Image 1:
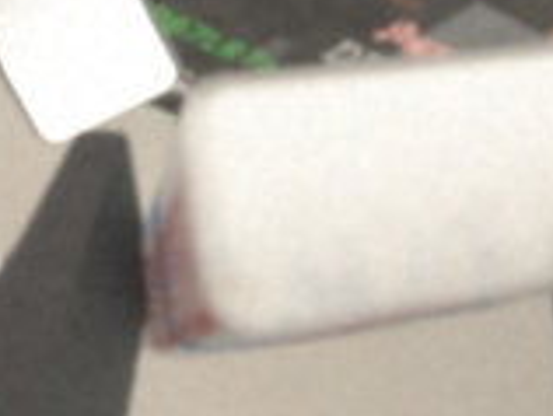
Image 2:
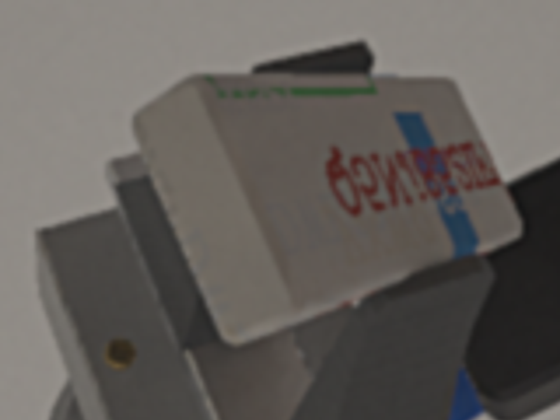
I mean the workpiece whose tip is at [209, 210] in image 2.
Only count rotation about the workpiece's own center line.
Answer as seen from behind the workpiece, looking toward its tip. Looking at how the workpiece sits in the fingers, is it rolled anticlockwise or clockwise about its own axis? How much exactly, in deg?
10° anticlockwise

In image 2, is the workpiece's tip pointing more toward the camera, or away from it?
toward
